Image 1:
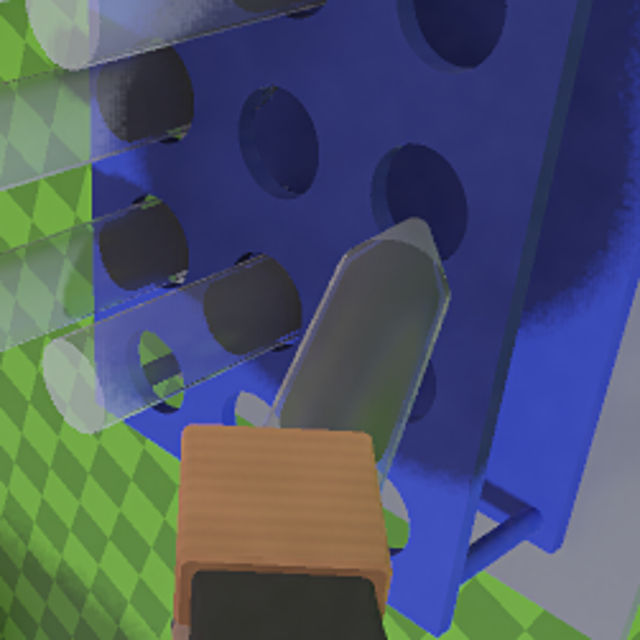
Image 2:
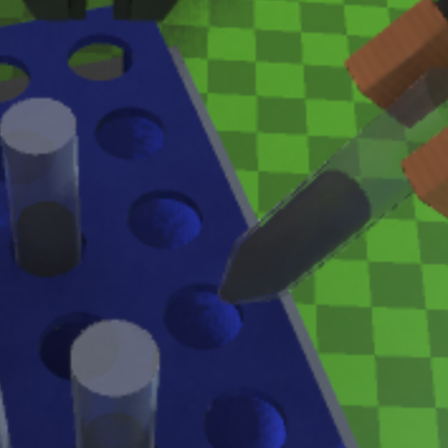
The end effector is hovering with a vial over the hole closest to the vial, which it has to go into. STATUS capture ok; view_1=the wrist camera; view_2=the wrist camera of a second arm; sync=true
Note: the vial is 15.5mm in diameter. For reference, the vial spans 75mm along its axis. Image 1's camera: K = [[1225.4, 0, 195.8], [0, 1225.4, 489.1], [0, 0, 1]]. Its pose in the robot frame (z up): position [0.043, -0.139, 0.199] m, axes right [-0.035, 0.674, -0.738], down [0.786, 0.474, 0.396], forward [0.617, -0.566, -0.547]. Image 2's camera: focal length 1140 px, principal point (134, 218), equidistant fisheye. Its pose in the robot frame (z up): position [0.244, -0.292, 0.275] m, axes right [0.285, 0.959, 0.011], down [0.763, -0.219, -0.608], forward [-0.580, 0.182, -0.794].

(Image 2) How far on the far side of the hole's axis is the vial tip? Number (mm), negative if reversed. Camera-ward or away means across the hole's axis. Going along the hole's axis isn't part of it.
1.7
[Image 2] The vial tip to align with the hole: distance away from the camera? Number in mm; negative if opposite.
-1.7
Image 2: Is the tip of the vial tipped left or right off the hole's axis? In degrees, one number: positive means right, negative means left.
-29
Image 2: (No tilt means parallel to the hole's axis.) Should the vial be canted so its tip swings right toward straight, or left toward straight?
Right
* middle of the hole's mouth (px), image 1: (417, 205)
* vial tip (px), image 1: (415, 229)
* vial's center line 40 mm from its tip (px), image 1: (337, 418)
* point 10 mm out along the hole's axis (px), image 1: (371, 224)
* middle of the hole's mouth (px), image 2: (203, 315)
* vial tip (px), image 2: (225, 297)
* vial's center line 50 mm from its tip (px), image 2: (369, 177)
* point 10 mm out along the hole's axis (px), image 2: (205, 290)
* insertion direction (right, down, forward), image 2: [-0.01, 0.61, 0.79]
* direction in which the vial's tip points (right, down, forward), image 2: [-0.49, 0.50, 0.71]
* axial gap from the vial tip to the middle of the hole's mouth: 5.9 mm
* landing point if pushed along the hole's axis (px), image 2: (222, 311)
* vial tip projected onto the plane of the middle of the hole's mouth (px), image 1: (442, 218)
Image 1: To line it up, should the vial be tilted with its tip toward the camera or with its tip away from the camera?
Tilt it 16° with its tip toward the camera.
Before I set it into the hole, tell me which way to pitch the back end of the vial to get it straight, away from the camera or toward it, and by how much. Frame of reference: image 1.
Away from the camera by 16°
